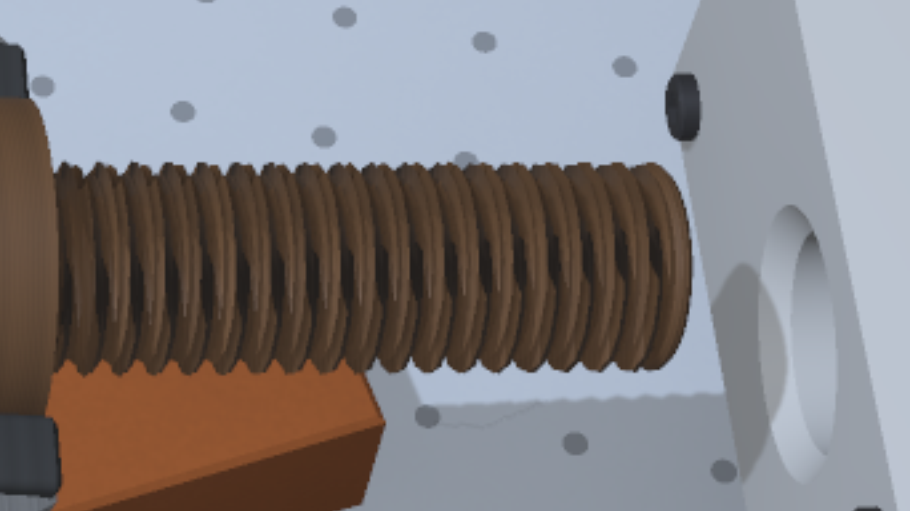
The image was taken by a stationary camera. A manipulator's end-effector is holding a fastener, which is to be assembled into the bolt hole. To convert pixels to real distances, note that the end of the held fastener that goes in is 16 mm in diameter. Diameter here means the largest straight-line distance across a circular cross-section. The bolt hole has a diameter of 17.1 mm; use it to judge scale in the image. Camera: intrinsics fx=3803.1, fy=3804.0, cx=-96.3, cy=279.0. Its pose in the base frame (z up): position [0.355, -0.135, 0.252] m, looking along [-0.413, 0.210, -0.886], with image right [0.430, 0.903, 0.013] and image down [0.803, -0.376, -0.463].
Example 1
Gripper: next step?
Swing the fastener's rear end 3° toward the bottom of the picture and 6° to the far side, pivoting on its tip. Shift the fastener 6.3 mm toward the bottom of the picture and 4.2 mm to the far side. Then push it straight in.
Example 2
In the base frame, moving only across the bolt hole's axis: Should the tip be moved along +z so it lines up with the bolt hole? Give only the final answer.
no
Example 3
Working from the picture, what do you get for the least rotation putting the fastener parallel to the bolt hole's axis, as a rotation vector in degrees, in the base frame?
[6, -2, 0]
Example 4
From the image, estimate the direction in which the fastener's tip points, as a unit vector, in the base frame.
[0.37, 0.92, -0.11]
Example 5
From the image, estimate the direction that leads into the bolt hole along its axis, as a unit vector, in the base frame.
[0.37, 0.93, 0.00]
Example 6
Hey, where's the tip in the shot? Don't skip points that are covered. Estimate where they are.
(659, 267)
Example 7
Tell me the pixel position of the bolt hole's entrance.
(796, 344)
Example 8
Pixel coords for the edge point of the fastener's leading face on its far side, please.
(627, 269)
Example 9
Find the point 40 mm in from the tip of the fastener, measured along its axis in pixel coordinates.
(130, 268)
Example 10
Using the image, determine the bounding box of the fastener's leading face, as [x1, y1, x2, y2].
[627, 170, 692, 364]
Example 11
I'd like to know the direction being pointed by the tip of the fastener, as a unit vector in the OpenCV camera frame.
[0.99, 0.00, 0.14]
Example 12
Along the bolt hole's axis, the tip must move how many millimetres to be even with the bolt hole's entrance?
11.1 mm
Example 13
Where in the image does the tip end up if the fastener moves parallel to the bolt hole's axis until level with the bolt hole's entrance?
(807, 259)
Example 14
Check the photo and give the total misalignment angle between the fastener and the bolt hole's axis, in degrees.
6°
